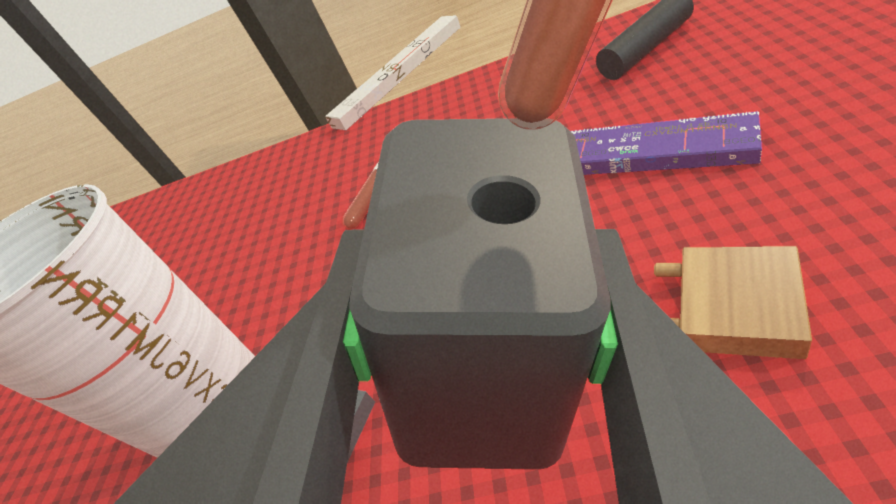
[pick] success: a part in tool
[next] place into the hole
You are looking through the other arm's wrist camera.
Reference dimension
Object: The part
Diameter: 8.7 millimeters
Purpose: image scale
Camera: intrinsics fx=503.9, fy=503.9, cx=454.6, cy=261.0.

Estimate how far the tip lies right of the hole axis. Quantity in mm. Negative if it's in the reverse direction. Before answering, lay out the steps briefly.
Tip at (521, 123), hole at (503, 198)
Gap along the axis ≈ 11.7 mm
Pushed straight in, it lands at (516, 192)
Its miss has a component of 12.7 px right
Scale that way ≈ 6.93 px/mm
Offset = 12.7 / 6.93 = 1.8 mm
Final answer: +1.8

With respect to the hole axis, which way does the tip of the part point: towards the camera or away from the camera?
Towards

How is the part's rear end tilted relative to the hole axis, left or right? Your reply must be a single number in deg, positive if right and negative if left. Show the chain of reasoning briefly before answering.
Tip at (521, 123)
10 mm back along its center line: (550, 47)
If it were straight, that would be at (527, 47)
The difference has a component of 23.6 px right
At about 8.84 px/mm, that's 23.6 / 8.84 = 2.7 mm
Its rear end leans asin(2.7 / 10) = 16° that way, so its tip points left
Final answer: +16

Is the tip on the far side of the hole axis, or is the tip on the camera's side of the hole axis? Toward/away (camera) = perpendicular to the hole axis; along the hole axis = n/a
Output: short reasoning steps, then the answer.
Tip at (521, 123), hole at (503, 198)
Gap along the axis ≈ 11.7 mm
Pushed straight in, it lands at (516, 192)
Its miss has a component of 6.4 px away from the camera
Scale that way ≈ 4.57 px/mm
Offset = 6.4 / 4.57 = 1.4 mm
Final answer: Far side

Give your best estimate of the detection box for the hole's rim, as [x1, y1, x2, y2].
[471, 178, 536, 220]
